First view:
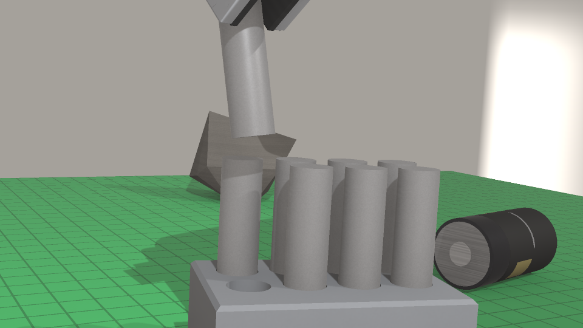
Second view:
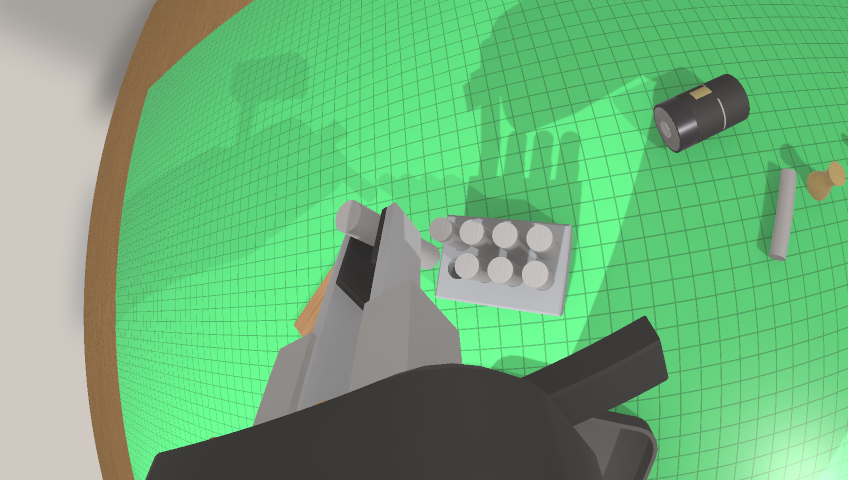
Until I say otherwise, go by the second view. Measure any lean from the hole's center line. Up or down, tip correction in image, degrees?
Up 6°

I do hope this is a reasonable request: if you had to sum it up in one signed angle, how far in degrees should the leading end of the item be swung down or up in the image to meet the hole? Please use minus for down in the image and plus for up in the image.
+6°

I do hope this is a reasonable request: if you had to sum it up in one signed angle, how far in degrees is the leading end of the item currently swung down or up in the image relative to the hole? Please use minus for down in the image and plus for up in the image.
-6°

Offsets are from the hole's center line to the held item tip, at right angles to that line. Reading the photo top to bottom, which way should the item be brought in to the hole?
Toward the bottom

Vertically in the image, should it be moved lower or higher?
Lower

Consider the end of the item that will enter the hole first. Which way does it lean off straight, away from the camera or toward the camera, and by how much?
Toward the camera, 9°

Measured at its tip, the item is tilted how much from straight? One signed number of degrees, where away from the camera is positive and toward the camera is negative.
-9°

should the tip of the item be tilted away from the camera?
yes
